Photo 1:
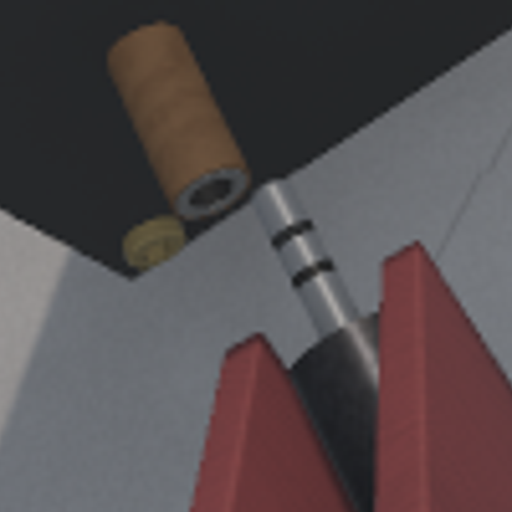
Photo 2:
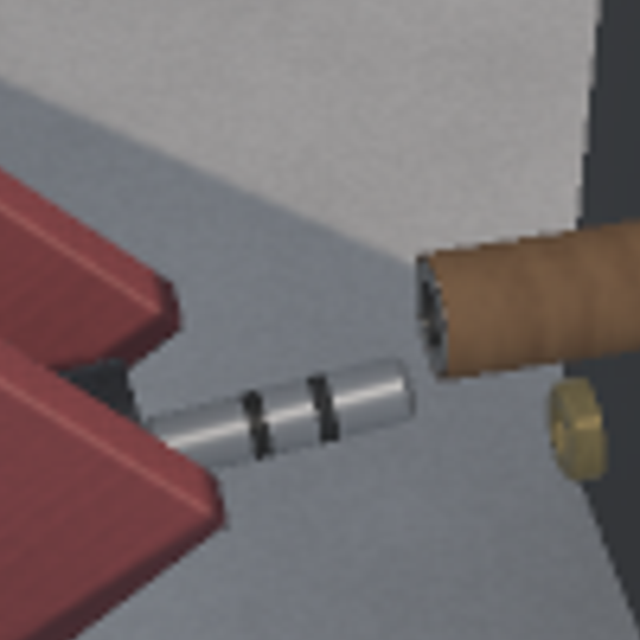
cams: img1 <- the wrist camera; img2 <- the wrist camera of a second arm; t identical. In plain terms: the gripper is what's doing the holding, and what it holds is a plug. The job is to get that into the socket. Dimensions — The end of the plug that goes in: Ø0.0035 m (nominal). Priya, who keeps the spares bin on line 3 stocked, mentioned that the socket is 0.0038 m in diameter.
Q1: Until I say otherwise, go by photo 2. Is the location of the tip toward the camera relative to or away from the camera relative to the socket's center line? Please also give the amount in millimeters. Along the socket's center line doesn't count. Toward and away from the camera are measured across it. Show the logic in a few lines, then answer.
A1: Photo 2: tip at (410, 386), socket at (431, 317)
Photo 1: tip at (268, 187), socket at (211, 192)
Let g be the gap along the axis, d the offset away from photo 2's camera, and s the offset downward in photo 2
s ≈ 3.3 mm
In photo 2 it looks 1.6 mm out along the axis: 0.98 g + 0.22 d = 1.6
In photo 1 it looks 4.2 mm across the axis (right is positive): -0.46 d + 0.89 s = 4.2
Solving: g = 2.2 mm, d = -2.7 mm
Final answer: toward, 2.7 mm

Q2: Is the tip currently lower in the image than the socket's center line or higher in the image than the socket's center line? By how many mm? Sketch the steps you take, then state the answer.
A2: Tip at (410, 386), socket at (431, 317)
Gap along the axis ≈ 2.2 mm
Pushed straight in, it lands at (452, 379)
Its miss has a component of 64.2 px down in the image
Scale that way ≈ 19.37 px/mm
Offset = 64.2 / 19.37 = 3.3 mm
Final answer: lower, 3.3 mm

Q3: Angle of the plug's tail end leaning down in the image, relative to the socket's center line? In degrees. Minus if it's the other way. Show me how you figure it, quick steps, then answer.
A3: Tip at (410, 386)
10 mm back along its center line: (221, 433)
If it were straight, that would be at (220, 416)
The difference has a component of 17.6 px down in the image
At about 19.65 px/mm, that's 17.6 / 19.65 = 0.9 mm
Its tail end leans asin(0.9 / 10) = 5° that way, so its tip points up in the image
Final answer: 5
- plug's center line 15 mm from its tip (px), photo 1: (355, 354)
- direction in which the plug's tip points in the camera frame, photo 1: [-0.47, -0.77, 0.43]
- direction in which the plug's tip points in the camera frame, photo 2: [0.97, -0.24, 0.09]
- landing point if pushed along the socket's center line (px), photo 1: (257, 165)
